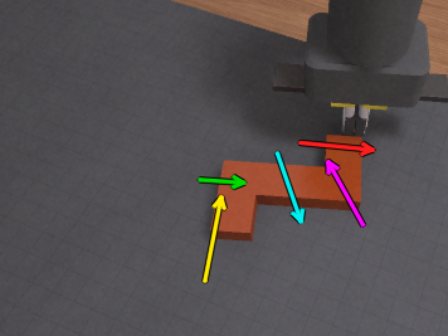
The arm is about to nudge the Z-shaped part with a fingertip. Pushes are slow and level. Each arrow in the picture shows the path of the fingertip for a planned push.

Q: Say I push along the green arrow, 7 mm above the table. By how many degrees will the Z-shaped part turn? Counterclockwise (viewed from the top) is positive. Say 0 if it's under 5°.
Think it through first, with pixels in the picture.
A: The push goes from (199, 179) to (243, 182).
In the picture, it goes mostly right.
The center of mass is at (291, 185).
The push's line passes through the center of mass.
Pushing right, through the center of mass, slides it with almost no turn.
Answer: 0
